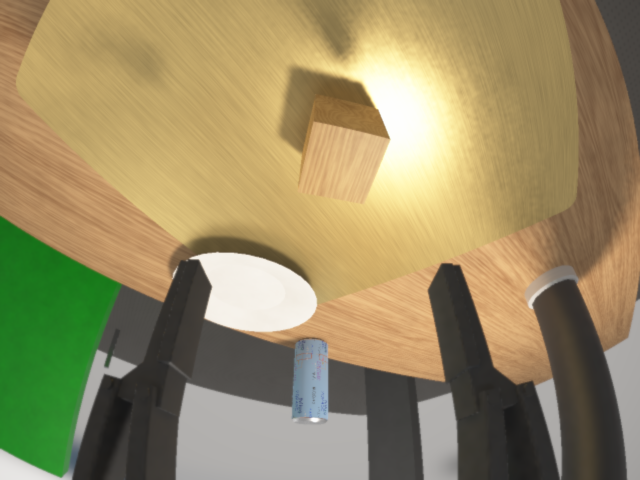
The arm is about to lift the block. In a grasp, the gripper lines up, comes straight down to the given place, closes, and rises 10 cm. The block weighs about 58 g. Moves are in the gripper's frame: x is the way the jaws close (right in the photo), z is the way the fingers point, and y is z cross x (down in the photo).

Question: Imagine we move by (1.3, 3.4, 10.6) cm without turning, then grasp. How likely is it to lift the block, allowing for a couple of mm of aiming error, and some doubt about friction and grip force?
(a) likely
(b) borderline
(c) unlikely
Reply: c

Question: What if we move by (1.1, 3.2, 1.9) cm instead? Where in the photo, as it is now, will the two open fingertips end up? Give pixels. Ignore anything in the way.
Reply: (253, 281) and (426, 283)

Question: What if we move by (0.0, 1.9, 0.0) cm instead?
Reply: (218, 298) and (420, 301)
